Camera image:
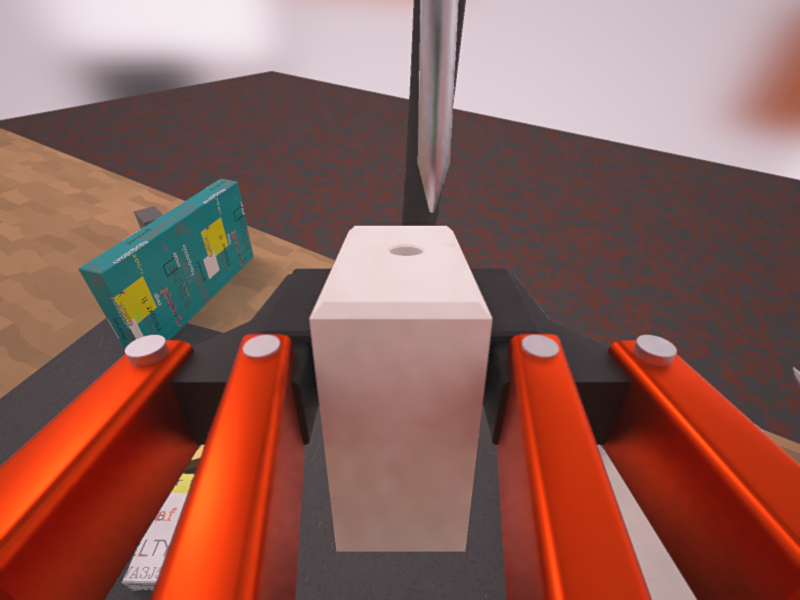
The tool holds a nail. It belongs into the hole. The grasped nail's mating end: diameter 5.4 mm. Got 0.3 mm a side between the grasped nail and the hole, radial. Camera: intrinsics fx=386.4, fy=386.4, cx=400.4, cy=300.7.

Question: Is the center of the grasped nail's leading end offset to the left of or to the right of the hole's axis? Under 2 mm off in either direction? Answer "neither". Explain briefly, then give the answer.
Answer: Leading end at (432, 211), hole at (406, 249)
Gap along the axis ≈ 6.1 mm
Pushed straight in, it lands at (430, 245)
Its miss has a component of 24.6 px to the right
Scale that way ≈ 5.54 px/mm
Offset = 24.6 / 5.54 = 4.4 mm
Answer: Right
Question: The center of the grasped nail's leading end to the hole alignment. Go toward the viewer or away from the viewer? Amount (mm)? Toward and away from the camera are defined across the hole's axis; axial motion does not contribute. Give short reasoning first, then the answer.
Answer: Leading end at (432, 211), hole at (406, 249)
Gap along the axis ≈ 6.1 mm
Pushed straight in, it lands at (430, 245)
Its miss has a component of 5.1 px away from the viewer
Scale that way ≈ 1.69 px/mm
Offset = 5.1 / 1.69 = 3.0 mm
Answer: Toward, 3.0 mm
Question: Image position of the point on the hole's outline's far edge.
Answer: (406, 244)
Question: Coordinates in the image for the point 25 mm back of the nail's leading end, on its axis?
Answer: (437, 43)
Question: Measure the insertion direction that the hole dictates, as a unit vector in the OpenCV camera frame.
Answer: [0.00, 0.90, 0.43]
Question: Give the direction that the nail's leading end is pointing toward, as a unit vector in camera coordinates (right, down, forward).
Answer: [0.00, 0.90, 0.43]
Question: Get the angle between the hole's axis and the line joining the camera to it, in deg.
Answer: 72°
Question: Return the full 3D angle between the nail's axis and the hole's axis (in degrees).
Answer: 0°
